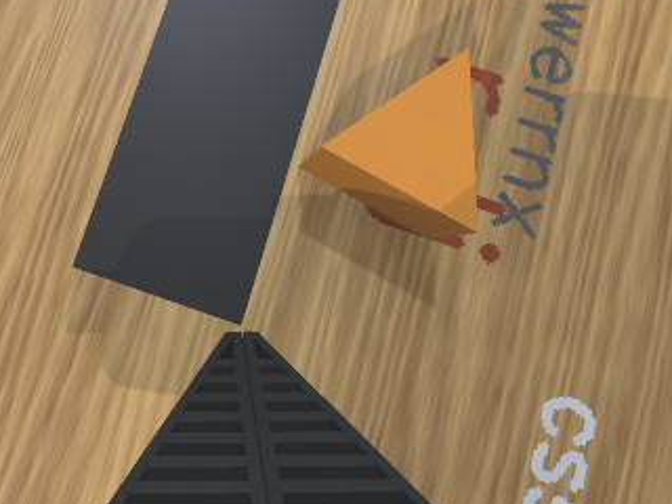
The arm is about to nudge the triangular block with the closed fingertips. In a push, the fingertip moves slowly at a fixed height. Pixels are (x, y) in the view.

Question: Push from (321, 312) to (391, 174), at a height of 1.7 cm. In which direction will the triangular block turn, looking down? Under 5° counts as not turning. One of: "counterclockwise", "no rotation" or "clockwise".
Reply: no rotation
